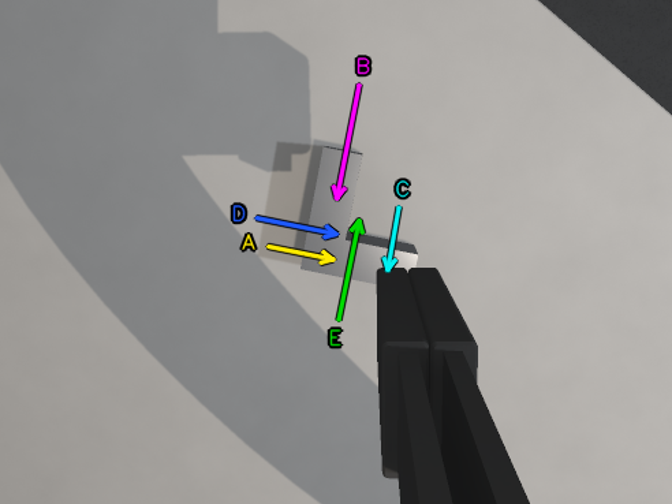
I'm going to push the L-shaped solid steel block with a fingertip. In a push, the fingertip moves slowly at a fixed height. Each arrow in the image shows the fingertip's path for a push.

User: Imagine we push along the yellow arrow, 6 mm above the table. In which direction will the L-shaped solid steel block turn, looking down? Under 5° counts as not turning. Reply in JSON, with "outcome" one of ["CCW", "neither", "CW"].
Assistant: {"outcome": "CCW"}
